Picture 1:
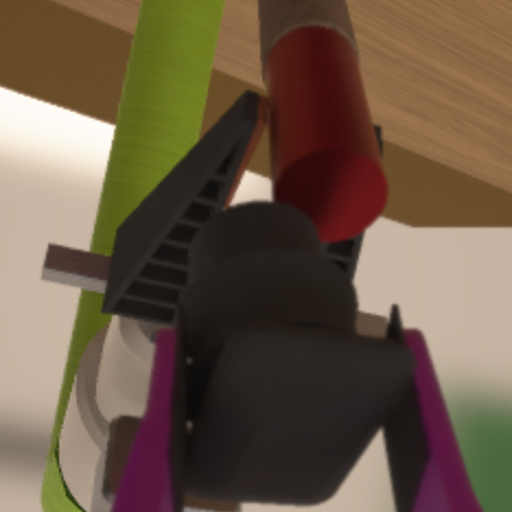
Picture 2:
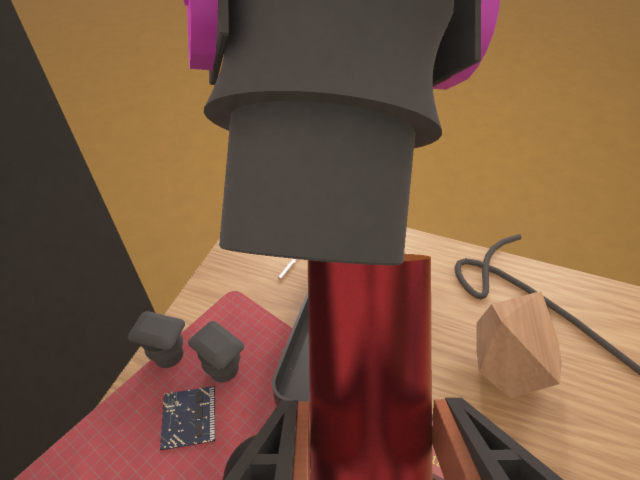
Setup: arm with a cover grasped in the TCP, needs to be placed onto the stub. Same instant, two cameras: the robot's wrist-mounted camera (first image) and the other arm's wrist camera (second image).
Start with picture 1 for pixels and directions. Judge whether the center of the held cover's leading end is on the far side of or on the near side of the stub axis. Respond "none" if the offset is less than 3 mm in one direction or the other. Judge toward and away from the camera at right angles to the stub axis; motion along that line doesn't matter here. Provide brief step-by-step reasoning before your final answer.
Picture 1: leading end at (254, 252), stub at (329, 197)
Picture 2: leading end at (311, 255), stub at (368, 257)
Let g be the gap along the axis, d the offset away from picture 1's camera, and s the offset to the right in picture 1
s ≈ -15.2 mm
In picture 1 it looks 8.2 mm out along the axis: 0.61 g + 0.79 d + 0.07 s = 8.2
In picture 2 it looks 0.3 mm out along the axis: 1.0 g - 0.06 d + 0.04 s = 0.3
Solving: g = 1.5 mm, d = 10.5 mm
=> far side
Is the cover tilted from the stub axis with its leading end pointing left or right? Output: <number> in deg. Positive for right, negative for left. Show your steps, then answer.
Leading end at (254, 252)
30 mm back along its center line: (277, 369)
If it were straight, that would be at (257, 369)
The difference has a component of 19.0 px right
At about 5.93 px/mm, that's 19.0 / 5.93 = 3.2 mm
Its rear end leans asin(3.2 / 30) = 6° that way, so its leading end points left
=> -6
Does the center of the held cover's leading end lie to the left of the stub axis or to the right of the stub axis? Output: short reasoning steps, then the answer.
Leading end at (254, 252), stub at (329, 197)
Gap along the axis ≈ 1.5 mm
Pushed straight on, it lands at (254, 247)
Its miss has a component of 79.5 px left
Scale that way ≈ 5.21 px/mm
Offset = 79.5 / 5.21 = 15.3 mm
=> left
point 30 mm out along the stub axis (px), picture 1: (346, 311)
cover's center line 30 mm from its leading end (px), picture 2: (330, 46)
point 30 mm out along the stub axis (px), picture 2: (366, 86)
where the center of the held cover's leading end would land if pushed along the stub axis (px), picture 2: (311, 266)
